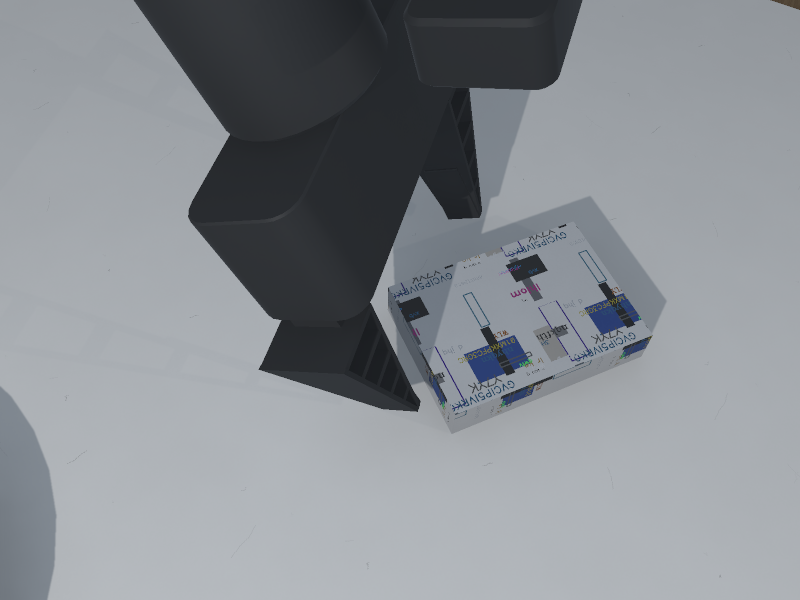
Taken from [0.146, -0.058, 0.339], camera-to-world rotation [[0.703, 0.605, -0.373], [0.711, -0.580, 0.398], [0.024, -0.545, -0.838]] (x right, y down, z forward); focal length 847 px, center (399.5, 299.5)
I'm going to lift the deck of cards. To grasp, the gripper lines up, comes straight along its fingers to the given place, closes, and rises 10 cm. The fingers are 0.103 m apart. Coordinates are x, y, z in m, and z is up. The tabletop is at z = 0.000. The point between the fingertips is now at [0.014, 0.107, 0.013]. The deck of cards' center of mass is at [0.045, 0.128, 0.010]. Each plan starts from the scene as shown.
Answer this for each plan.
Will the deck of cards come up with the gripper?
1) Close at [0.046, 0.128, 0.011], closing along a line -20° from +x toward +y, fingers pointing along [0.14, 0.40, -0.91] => Yes.
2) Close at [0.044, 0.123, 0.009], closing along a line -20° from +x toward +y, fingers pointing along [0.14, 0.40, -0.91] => Yes.
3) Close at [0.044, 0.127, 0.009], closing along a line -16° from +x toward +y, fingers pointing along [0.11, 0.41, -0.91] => Yes.
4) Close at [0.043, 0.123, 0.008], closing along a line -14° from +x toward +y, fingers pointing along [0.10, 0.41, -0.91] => Yes.
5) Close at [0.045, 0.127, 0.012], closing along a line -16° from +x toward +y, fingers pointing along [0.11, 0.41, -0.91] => Yes.
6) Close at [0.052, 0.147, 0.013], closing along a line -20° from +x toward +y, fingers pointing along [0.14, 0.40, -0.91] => Yes.
